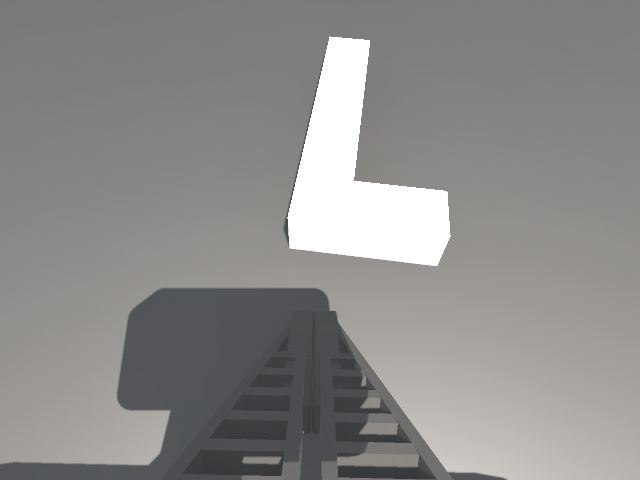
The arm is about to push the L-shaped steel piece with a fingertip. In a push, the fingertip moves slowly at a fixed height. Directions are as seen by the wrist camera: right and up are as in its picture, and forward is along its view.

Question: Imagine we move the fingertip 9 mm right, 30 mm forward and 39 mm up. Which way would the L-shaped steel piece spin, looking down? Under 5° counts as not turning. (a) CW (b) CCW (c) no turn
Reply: c

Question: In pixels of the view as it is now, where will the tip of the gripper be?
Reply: [340, 193]

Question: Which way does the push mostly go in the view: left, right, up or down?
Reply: up
